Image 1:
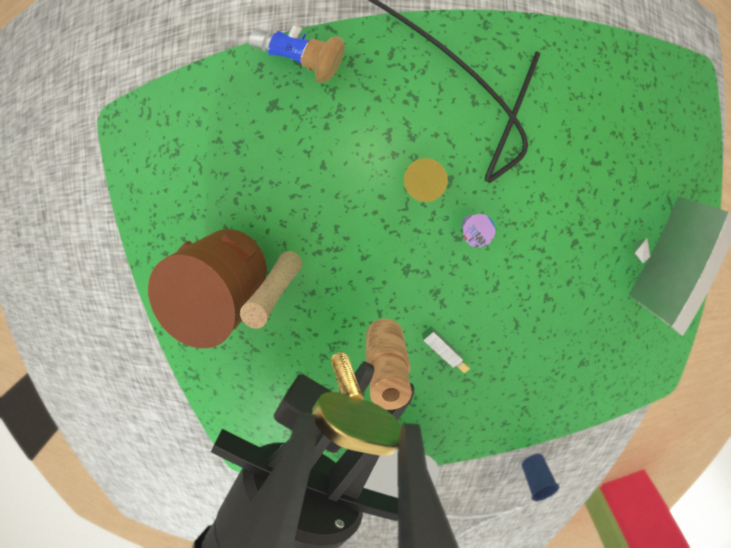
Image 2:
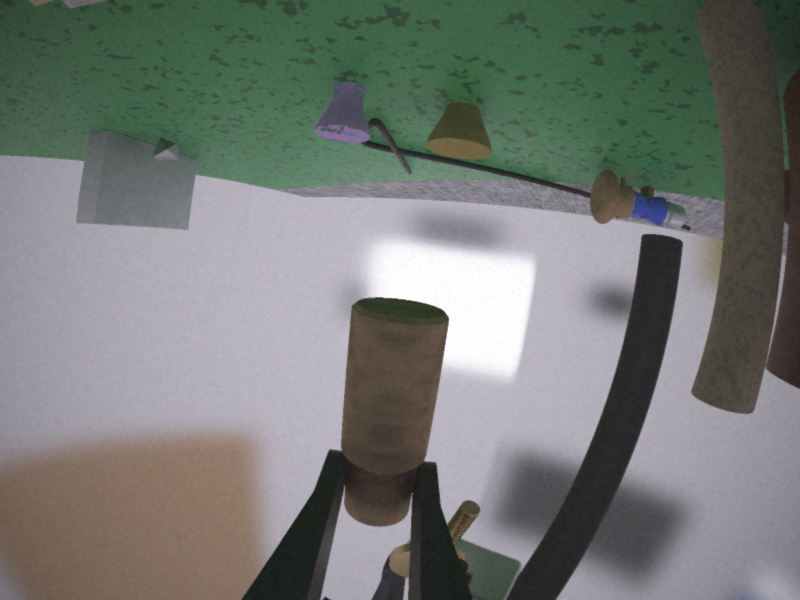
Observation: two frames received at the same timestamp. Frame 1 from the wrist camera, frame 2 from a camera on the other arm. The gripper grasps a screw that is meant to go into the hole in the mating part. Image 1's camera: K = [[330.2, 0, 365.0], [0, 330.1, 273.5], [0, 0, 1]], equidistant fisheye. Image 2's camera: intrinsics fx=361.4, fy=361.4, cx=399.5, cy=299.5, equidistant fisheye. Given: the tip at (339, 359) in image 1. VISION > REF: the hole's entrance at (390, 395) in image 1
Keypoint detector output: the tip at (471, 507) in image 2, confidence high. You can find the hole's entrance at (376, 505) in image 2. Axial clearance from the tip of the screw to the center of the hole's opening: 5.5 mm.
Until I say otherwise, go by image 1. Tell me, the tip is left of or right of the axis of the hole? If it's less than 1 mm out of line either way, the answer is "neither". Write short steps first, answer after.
Tip at (339, 359), hole at (390, 395)
Gap along the axis ≈ 5.5 mm
Pushed straight in, it lands at (340, 350)
Its miss has a component of 49.9 px left
Scale that way ≈ 2.72 px/mm
Offset = 49.9 / 2.72 = 18.3 mm
So: Left

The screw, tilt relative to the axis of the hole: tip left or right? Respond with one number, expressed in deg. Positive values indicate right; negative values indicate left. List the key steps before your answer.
Tip at (339, 359)
30 mm back along its center line: (358, 418)
If it were straight, that would be at (332, 418)
The difference has a component of 26.5 px right
At about 3.79 px/mm, that's 26.5 / 3.79 = 7.0 mm
Its rear end leans asin(7.0 / 30) = 13° that way, so its tip points left
So: -13

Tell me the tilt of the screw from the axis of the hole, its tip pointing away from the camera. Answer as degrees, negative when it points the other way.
-1

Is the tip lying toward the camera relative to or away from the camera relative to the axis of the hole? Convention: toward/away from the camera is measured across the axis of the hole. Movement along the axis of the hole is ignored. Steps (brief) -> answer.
Image 1: tip at (339, 359), hole at (390, 395)
Image 2: tip at (471, 507), hole at (376, 505)
Let g be the gap along the axis, d the offset away from image 1's camera, and s the offset to the right in image 1
s ≈ -18.3 mm
In image 1 it looks -13.8 mm out along the axis: 0.63 g + 0.77 d + 0.09 s = -13.8
In image 2 it looks 26.1 mm across the axis (right is positive): -0.51 d - 0.86 s = 26.1
Solving: g = 5.5 mm, d = -20.3 mm
So: Toward
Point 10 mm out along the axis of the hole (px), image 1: (392, 411)
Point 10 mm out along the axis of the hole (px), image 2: (373, 531)
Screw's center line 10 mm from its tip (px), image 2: (456, 527)
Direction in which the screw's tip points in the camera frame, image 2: [0.32, -0.90, -0.28]
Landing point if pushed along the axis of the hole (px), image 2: (475, 493)

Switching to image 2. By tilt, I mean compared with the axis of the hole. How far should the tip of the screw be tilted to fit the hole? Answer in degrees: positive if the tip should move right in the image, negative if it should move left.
-13°

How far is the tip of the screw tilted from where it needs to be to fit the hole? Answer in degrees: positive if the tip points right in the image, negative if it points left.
+13°

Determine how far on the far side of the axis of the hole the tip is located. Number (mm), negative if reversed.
+12.5

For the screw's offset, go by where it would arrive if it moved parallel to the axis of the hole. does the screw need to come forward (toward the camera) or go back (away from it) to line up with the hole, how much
forward, 12.5 mm
